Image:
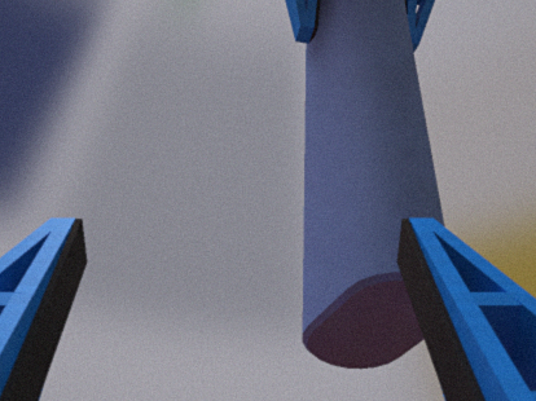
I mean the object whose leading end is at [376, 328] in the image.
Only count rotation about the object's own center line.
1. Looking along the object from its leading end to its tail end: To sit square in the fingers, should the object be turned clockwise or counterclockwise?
counterclockwise
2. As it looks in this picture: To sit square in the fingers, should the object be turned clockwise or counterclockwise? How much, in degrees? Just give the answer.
counterclockwise, 17.2°
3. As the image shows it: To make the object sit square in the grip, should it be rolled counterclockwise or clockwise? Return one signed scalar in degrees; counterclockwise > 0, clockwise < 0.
17.2
